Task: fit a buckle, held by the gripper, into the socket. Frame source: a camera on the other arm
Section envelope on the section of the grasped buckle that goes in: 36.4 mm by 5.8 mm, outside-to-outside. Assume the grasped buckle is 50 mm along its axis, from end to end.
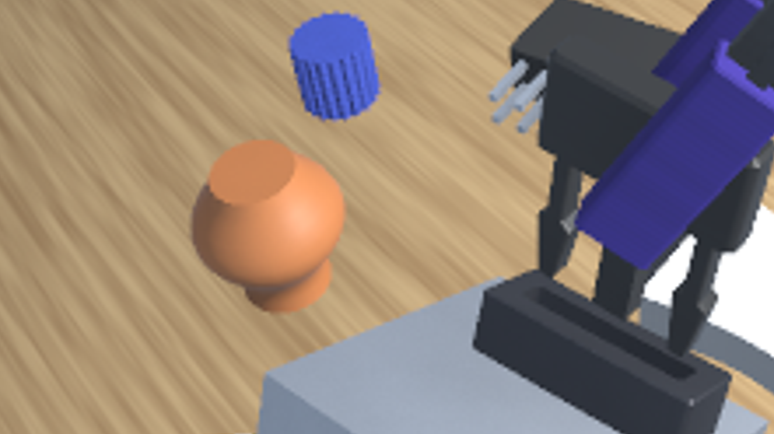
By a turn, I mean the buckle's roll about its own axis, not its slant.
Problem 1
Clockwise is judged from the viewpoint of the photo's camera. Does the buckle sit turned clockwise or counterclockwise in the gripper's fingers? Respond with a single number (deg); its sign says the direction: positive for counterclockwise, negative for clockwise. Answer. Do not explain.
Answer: -22

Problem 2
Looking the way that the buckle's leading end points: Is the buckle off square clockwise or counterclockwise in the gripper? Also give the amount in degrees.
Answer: 22° clockwise

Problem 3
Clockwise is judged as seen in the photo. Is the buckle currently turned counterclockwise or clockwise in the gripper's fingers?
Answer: Clockwise
